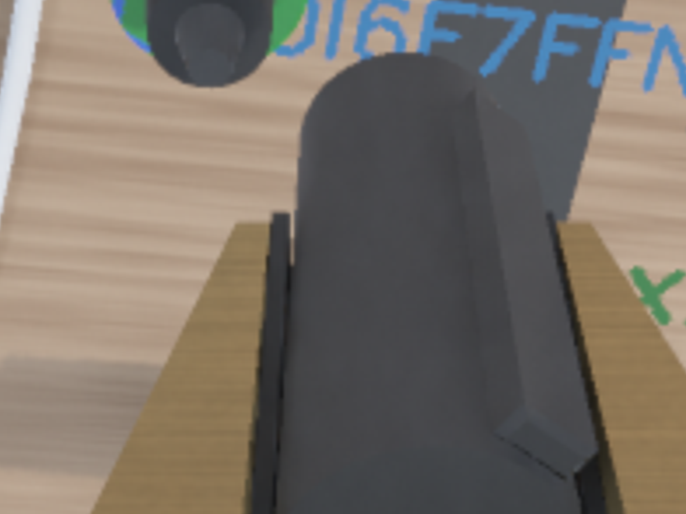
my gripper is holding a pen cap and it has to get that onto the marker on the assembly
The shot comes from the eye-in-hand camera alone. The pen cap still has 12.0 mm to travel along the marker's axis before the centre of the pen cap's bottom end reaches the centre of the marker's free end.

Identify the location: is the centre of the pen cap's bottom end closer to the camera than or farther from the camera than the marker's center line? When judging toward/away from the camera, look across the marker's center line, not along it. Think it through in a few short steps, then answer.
Leading end at (402,144), marker at (209,68)
Gap along the axis ≈ 12.0 mm
Pushed straight on, it lands at (387,71)
Its miss has a component of 21.5 px farther from the camera
Scale that way ≈ 10.19 px/mm
Offset = 21.5 / 10.19 = 2.1 mm
Answer: farther
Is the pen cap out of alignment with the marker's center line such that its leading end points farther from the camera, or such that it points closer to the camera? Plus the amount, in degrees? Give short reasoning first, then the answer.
If it were straight, the pen cap would be seen about 32° from end-on
It's seen about 28° from end-on
Its tail end leans 32 - 28 = 4° closer to the camera, so its leading end points farther from the camera
Answer: 4 degrees farther
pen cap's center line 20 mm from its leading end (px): (411,284)
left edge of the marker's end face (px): (188,71)
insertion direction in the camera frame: [-0.08, -0.48, 0.87]
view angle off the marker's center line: 29 degrees
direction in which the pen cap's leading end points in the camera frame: [0.00, -0.43, 0.90]
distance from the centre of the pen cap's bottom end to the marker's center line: 15.3 mm
